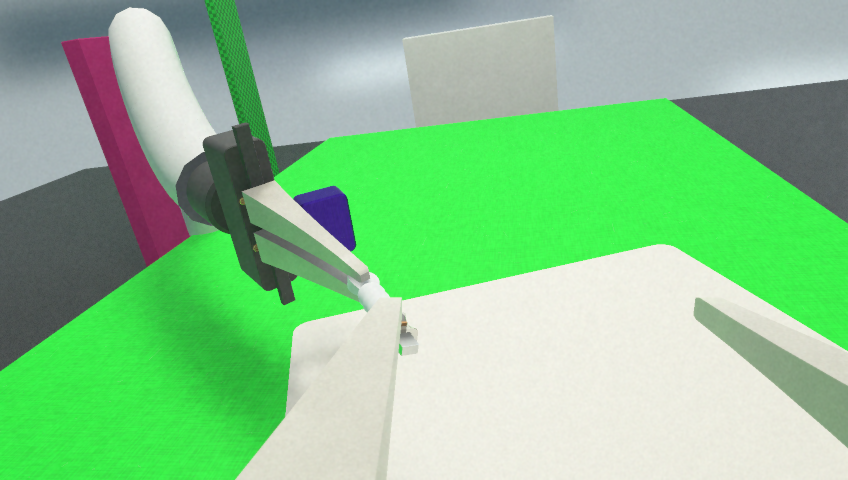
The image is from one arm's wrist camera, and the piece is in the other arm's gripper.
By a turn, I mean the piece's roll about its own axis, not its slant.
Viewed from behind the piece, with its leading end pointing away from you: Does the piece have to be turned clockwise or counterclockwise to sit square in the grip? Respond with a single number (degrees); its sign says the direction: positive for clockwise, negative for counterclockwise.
14
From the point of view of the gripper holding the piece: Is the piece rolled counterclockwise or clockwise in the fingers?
Counterclockwise
